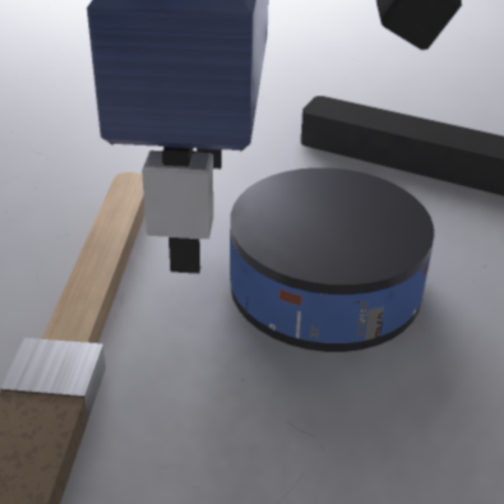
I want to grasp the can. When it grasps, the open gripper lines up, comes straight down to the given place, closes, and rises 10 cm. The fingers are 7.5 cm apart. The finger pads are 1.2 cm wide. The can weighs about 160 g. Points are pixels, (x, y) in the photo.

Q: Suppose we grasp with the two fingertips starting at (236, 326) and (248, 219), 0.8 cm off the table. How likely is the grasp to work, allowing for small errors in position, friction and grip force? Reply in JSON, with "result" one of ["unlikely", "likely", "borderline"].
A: {"result": "borderline"}
